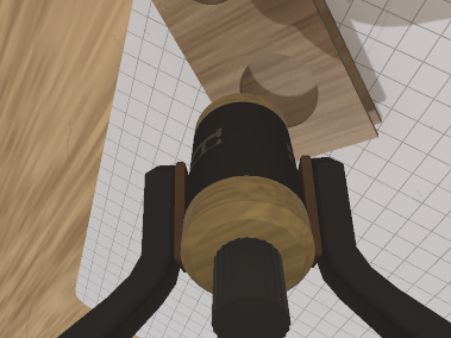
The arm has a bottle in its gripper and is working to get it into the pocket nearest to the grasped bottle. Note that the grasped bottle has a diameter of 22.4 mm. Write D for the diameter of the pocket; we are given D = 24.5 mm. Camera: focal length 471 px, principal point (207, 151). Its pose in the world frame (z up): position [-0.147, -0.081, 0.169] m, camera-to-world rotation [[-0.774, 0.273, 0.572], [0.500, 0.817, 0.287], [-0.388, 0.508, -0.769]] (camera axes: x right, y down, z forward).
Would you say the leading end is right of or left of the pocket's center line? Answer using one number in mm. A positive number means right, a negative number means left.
-0.4
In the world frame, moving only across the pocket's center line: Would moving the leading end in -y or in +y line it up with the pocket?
+y
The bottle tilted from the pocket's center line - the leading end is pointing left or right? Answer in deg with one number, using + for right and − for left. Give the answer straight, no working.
-21
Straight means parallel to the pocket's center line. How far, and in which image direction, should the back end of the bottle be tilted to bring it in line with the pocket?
21° to the left
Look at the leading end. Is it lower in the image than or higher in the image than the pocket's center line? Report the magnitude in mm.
4.3 mm higher
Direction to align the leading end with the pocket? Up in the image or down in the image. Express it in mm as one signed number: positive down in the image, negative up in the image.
+4.3
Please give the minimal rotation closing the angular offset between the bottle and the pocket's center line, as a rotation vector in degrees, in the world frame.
[9, 19, 0]
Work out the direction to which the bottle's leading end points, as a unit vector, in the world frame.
[0.32, -0.16, -0.93]
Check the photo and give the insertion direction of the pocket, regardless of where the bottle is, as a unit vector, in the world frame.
[0.00, 0.00, -1.00]
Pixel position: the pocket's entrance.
(277, 92)
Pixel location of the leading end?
(240, 131)
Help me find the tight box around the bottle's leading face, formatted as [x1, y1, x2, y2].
[203, 97, 278, 163]
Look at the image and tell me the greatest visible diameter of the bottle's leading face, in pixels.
75
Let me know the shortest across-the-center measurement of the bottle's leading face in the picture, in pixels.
65
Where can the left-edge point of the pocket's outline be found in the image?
(239, 85)
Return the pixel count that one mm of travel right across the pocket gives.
3.3
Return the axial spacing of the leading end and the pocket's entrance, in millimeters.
33.0
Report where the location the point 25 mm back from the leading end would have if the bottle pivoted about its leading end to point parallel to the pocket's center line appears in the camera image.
(199, 190)
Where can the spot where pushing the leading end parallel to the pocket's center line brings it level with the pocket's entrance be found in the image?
(277, 79)
